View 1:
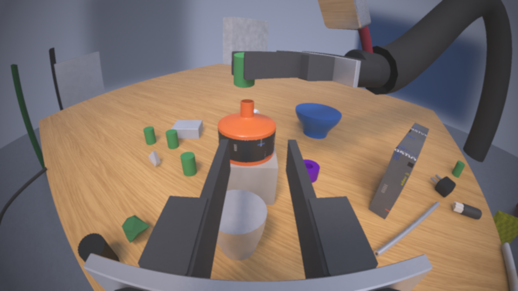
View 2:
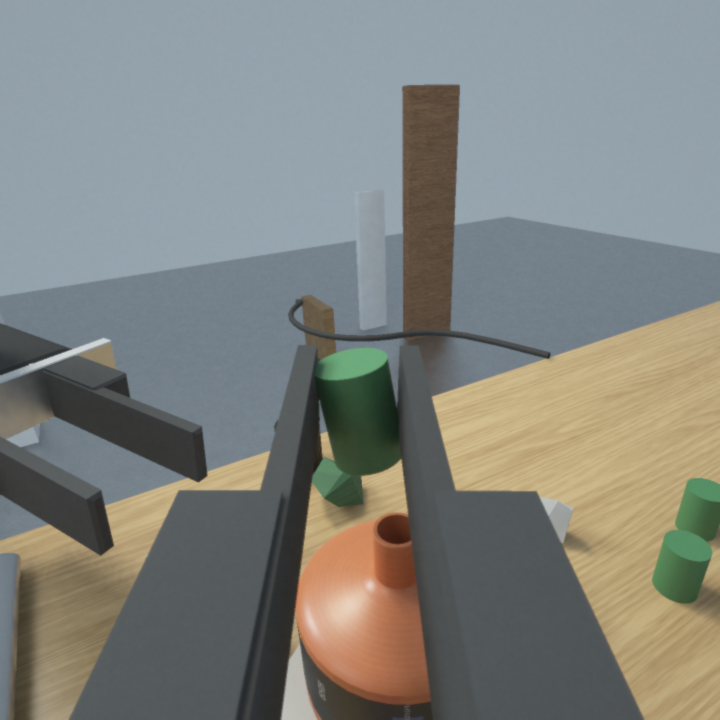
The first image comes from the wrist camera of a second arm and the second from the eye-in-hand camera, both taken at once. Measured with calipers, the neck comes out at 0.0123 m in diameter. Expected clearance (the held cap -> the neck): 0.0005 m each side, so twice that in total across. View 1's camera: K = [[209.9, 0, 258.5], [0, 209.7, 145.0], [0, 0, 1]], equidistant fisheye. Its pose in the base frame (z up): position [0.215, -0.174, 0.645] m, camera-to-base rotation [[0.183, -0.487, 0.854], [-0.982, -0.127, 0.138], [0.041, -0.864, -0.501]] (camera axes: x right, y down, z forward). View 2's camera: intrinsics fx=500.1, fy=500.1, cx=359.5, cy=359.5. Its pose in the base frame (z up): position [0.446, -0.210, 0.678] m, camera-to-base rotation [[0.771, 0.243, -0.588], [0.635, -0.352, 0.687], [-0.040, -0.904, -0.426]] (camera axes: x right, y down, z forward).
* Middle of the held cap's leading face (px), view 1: (244, 83)
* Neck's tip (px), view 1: (247, 101)
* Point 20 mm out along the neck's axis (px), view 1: (247, 79)
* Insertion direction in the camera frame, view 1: [-0.04, 0.86, 0.50]
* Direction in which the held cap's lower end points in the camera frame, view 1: [-0.06, 0.77, 0.63]
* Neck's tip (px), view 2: (397, 528)
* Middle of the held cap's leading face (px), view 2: (369, 455)
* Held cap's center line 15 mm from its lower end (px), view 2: (357, 401)
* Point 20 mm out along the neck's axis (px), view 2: (396, 463)
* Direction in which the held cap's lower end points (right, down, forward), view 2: [0.19, 0.91, 0.37]
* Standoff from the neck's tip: 17.9 mm
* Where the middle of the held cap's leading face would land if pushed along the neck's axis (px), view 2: (371, 511)
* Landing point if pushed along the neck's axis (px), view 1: (243, 104)
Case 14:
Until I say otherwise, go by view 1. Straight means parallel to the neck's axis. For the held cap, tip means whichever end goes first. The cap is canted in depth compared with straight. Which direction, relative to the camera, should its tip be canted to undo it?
Toward the camera
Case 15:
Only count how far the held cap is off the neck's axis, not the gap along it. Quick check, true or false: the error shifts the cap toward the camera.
True
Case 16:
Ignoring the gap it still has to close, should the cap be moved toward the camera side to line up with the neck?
No
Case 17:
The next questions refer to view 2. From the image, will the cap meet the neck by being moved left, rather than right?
No
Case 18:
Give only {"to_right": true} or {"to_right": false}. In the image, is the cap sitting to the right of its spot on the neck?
{"to_right": false}
